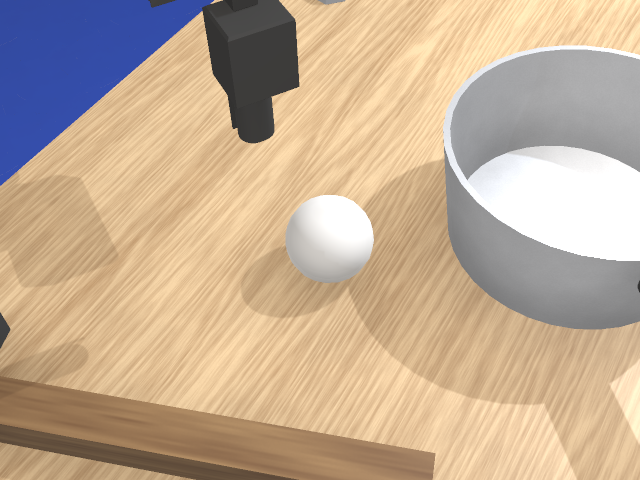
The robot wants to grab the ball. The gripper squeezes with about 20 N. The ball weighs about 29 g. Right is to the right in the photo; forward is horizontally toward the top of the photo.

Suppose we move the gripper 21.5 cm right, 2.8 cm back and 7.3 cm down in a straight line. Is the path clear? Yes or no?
No
